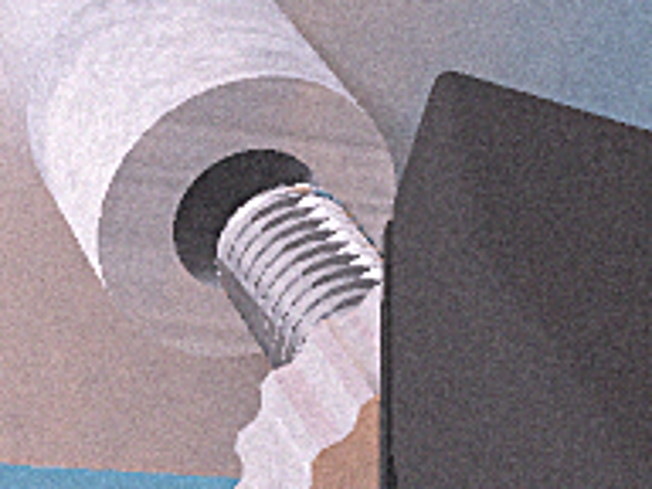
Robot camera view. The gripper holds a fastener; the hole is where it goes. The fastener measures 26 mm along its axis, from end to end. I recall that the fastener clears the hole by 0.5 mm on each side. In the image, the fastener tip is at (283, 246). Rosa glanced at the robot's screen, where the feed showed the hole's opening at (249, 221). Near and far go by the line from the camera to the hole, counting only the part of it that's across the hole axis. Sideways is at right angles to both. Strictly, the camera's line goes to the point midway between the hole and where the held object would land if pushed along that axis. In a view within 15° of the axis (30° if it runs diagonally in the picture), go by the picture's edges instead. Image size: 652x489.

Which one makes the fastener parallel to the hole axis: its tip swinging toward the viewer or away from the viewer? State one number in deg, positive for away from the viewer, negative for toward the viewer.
0
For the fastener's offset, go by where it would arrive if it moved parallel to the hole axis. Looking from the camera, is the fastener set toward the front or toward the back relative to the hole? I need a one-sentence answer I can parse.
It is set toward the front.
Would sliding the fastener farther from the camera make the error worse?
No
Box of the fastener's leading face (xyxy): [215, 182, 351, 309]
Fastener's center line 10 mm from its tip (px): (351, 342)
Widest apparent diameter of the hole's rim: 160 px
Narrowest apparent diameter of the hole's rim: 132 px
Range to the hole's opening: 13.6 cm
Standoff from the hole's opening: 6.3 mm
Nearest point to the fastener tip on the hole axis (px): (287, 277)
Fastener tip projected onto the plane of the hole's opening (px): (245, 191)
